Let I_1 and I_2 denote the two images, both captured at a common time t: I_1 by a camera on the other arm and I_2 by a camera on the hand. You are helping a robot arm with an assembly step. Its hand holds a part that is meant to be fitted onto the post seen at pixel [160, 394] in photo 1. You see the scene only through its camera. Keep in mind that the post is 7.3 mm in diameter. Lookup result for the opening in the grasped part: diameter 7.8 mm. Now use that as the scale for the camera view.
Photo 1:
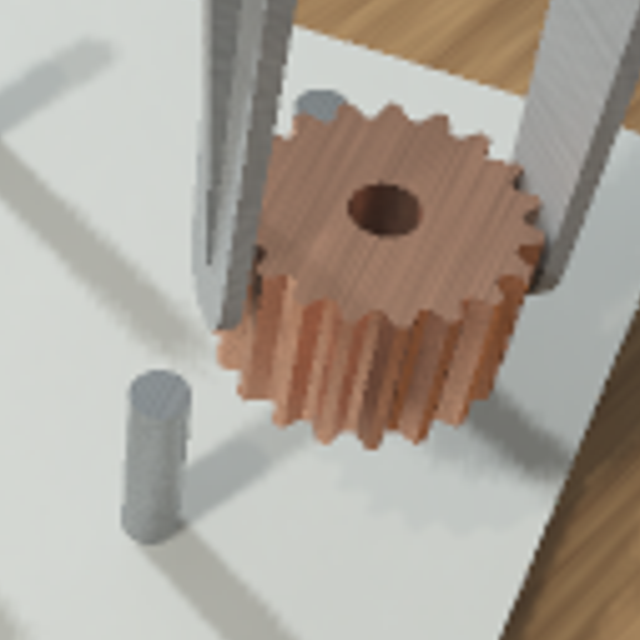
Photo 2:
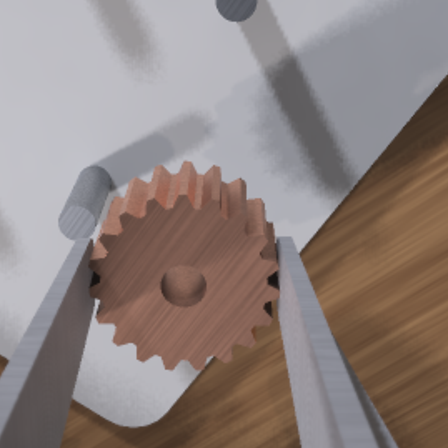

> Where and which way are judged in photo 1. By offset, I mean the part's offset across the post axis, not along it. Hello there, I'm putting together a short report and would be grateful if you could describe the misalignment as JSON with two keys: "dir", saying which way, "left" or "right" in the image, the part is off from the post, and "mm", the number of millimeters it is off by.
{"dir": "right", "mm": 21}

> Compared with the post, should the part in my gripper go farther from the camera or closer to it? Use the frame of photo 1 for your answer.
It should go closer to the camera.

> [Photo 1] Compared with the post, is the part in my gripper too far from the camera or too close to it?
It's too far from the camera.

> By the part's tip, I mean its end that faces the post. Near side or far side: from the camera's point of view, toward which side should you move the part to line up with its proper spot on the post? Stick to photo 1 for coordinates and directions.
Near side
